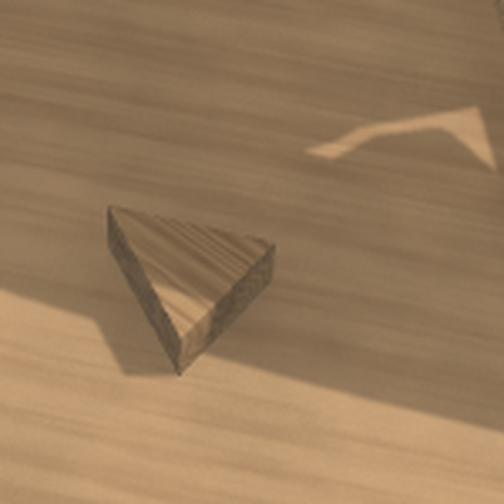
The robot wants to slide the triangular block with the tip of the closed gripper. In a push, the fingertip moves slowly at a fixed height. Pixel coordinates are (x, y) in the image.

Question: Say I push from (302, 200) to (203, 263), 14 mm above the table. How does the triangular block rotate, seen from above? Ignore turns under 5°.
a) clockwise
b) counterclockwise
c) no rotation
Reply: a
